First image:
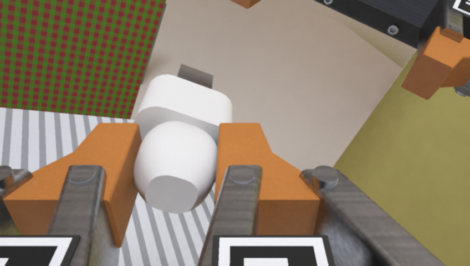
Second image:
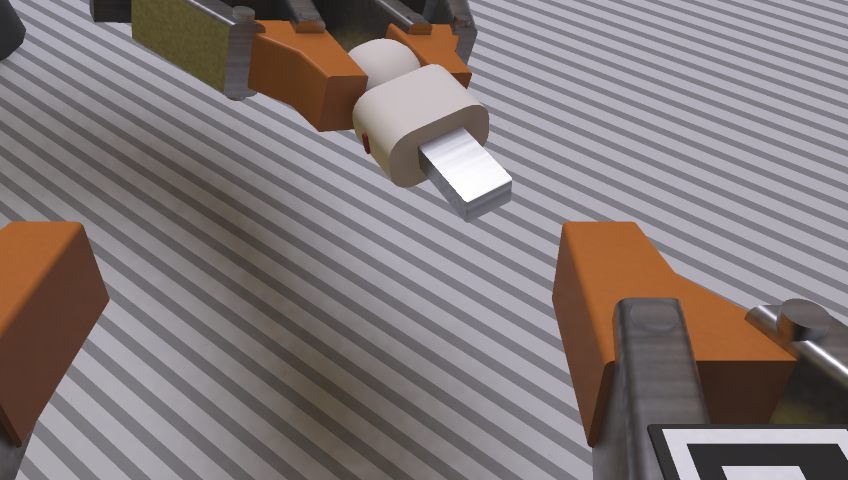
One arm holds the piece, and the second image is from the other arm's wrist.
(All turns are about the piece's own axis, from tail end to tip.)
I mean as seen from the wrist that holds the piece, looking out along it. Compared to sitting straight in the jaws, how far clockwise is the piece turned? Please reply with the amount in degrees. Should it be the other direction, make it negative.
22.6
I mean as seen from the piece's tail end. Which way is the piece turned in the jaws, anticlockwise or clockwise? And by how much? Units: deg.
Clockwise, 22.6°
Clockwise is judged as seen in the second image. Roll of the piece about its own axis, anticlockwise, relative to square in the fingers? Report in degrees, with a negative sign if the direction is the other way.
22.6
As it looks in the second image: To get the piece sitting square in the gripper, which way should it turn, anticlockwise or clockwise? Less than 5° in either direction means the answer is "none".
Clockwise
